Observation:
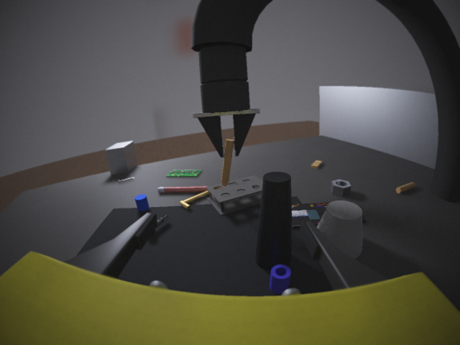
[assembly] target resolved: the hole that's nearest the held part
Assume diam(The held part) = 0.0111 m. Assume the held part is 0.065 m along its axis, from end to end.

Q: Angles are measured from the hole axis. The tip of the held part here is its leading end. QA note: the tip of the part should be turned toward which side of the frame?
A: Right
